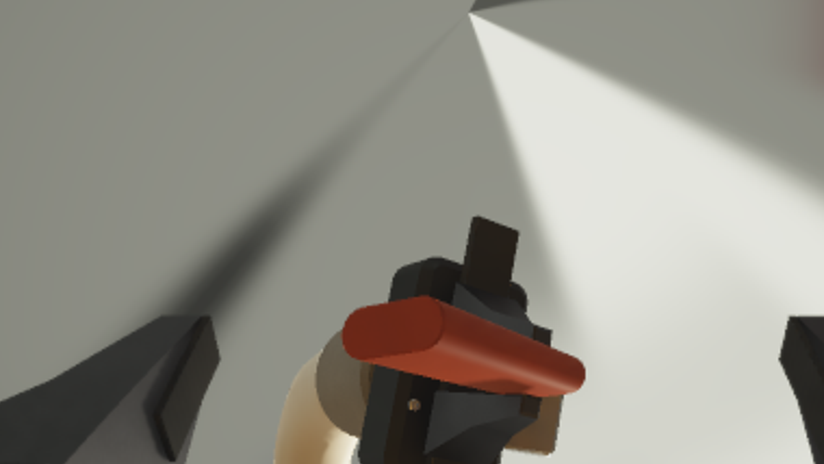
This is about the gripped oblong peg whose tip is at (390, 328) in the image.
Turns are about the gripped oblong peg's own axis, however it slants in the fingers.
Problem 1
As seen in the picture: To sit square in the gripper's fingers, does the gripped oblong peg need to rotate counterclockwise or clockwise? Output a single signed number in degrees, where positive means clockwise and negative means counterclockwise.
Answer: 12
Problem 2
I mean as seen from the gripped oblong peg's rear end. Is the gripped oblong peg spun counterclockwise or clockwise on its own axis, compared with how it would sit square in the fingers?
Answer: Clockwise
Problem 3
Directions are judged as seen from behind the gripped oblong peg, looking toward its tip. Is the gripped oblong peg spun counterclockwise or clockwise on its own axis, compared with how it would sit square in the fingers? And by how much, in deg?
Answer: Clockwise, 12°
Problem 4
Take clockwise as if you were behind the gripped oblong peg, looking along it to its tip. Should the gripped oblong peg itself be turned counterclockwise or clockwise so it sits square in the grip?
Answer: Counterclockwise
